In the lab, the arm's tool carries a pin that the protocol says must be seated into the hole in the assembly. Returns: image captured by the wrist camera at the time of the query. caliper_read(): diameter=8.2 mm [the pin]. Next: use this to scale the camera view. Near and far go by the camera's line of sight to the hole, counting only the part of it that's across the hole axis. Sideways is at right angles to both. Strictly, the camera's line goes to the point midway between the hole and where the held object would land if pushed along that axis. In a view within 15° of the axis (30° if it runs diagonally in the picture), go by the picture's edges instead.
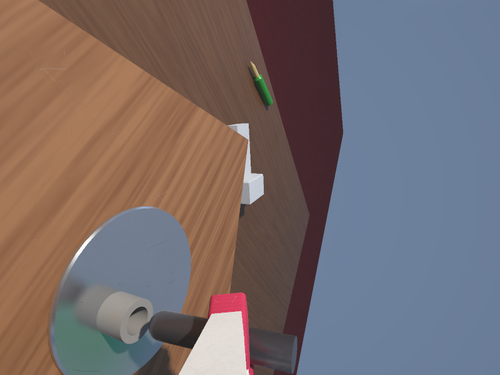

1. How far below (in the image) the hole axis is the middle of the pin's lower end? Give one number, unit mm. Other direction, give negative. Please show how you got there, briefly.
Tip at (151, 322), hole at (137, 320)
Gap along the axis ≈ 6.3 mm
Pushed straight in, it lands at (136, 317)
Its miss has a component of 3.0 px up in the image
Scale that way ≈ 3.77 px/mm
Offset = 3.0 / 3.77 = 0.8 mm
Answer: -0.8
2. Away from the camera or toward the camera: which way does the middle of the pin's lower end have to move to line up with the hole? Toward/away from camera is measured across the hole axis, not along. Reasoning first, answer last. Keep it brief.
Tip at (151, 322), hole at (137, 320)
Gap along the axis ≈ 6.3 mm
Pushed straight in, it lands at (136, 317)
Its miss has a component of 3.1 px toward the camera
Scale that way ≈ 2.13 px/mm
Offset = 3.1 / 2.13 = 1.5 mm
Answer: Away
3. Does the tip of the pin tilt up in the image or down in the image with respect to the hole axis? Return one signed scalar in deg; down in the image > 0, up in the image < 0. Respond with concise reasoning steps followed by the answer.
Tip at (151, 322)
30 mm back along its center line: (248, 344)
If it were straight, that would be at (243, 356)
The difference has a component of 13.6 px up in the image
At about 4.47 px/mm, that's 13.6 / 4.47 = 3.0 mm
Its back end leans asin(3.0 / 30) = 6° that way, so its tip points down in the image
Answer: 6
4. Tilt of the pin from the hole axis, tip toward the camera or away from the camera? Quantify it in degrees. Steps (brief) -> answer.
If it were straight, the pin would be seen about 53° from end-on
It's seen about 57° from end-on
Its back end leans 57 - 53 = 4° away from the camera, so its tip points toward the camera
Answer: Toward, 4°
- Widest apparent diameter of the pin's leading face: 14 px
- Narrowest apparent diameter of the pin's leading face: 7 px
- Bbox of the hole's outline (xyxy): [126, 306, 147, 335]
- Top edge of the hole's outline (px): (144, 306)
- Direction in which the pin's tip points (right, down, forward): [-0.94, -0.03, 0.34]
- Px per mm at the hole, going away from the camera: 2.1
